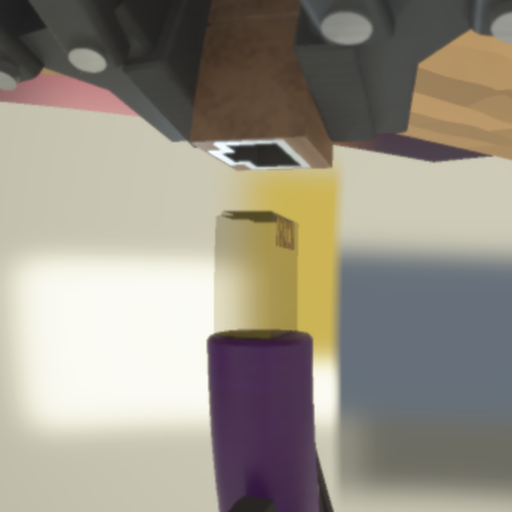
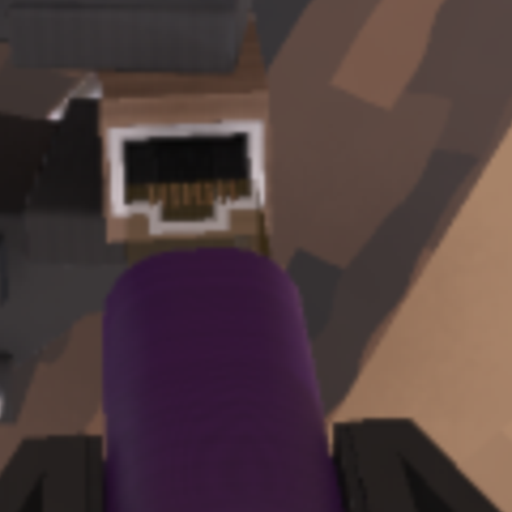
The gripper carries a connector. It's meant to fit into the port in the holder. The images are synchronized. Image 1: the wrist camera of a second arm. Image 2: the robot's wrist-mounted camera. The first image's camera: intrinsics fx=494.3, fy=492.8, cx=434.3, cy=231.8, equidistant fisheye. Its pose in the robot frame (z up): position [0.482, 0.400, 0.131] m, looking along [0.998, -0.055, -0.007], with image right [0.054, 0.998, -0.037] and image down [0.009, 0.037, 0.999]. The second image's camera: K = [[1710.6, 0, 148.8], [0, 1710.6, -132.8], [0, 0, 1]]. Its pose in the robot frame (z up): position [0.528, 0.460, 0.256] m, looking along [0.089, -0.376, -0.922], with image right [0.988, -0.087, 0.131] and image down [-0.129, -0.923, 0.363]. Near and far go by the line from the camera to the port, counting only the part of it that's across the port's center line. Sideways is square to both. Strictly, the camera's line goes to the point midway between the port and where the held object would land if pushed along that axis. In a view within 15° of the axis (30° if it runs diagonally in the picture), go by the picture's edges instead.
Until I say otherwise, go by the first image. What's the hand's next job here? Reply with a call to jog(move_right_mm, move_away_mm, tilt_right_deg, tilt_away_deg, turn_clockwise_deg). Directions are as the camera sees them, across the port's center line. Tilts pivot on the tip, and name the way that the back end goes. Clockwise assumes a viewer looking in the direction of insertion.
jog(0.0, 0.0, 0, 0, 0)
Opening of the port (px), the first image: [265, 156]
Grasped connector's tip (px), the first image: [262, 217]
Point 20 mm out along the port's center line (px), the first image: [260, 310]
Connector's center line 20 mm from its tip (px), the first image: [261, 372]
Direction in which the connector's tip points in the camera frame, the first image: [0.00, -0.99, 0.11]
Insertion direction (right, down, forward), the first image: [0.00, -0.99, 0.11]
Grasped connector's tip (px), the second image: [191, 214]
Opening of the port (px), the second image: [186, 168]
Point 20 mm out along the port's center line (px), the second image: [199, 291]
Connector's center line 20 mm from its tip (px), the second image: [206, 350]
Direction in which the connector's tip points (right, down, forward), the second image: [-0.03, -0.33, 0.94]
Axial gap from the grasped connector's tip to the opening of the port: 8.1 mm
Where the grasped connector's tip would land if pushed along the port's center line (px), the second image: [186, 168]
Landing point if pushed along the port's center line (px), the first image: [265, 156]
